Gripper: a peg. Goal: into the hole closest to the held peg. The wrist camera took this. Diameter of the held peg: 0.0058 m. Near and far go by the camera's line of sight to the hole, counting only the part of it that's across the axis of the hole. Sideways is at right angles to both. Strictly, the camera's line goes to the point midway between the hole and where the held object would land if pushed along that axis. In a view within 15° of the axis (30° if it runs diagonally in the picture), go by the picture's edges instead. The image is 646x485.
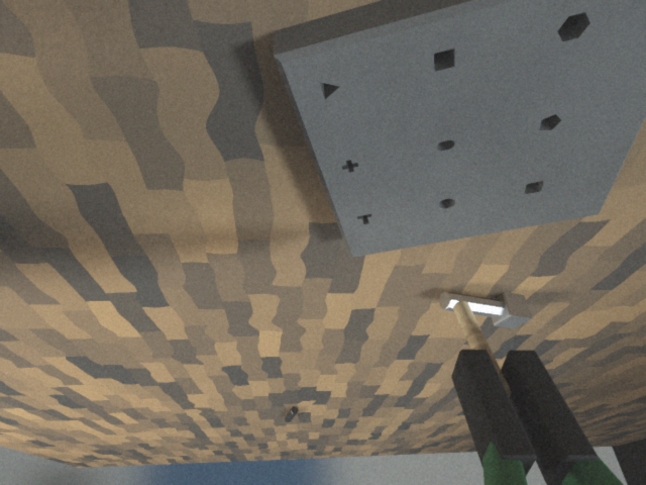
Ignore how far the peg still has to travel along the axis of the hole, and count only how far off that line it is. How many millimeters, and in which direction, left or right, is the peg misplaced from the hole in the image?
4.8 mm, left

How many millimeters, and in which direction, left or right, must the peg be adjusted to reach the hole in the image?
4.8 mm, right

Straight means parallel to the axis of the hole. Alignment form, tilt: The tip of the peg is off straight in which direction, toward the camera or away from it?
The tip is off straight by 7° away from the camera.

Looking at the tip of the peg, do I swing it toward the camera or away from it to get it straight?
Toward

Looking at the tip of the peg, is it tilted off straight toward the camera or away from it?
Away

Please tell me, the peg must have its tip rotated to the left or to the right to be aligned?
To the right.

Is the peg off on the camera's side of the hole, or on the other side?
the other side
